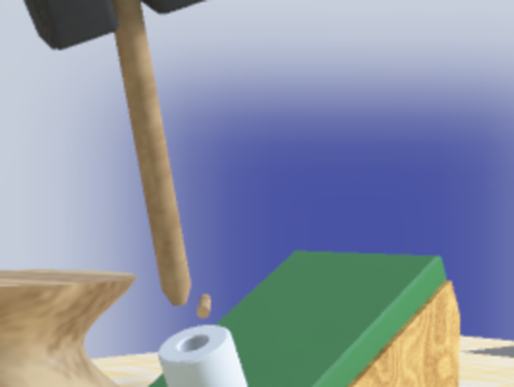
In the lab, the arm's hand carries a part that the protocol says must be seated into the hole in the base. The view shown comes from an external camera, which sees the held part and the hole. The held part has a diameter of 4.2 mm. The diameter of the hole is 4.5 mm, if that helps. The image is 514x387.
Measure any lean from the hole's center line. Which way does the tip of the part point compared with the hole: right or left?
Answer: Left

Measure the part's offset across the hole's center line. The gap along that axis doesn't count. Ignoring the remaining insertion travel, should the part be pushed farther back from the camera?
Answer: No.
